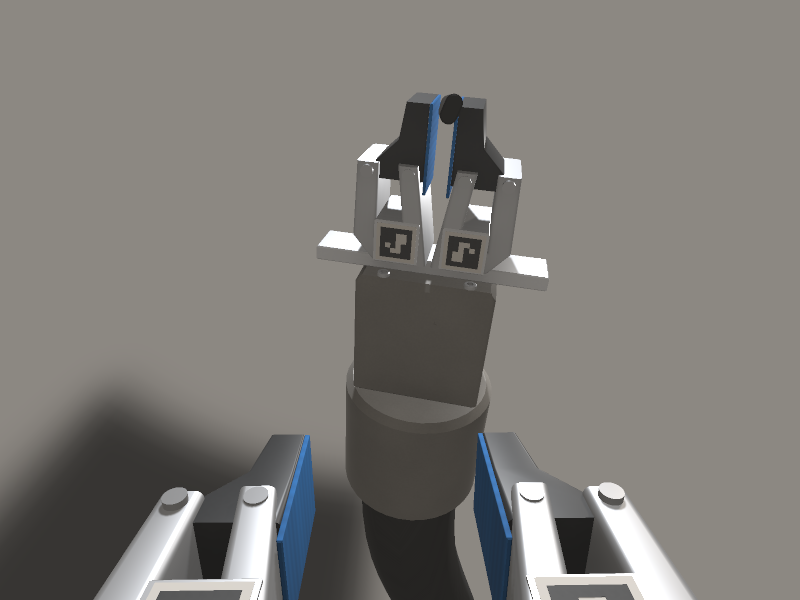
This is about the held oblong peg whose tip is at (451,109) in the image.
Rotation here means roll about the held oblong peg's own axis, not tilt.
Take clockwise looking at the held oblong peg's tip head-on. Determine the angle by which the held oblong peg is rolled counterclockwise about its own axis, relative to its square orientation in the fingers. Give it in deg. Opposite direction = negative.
-18
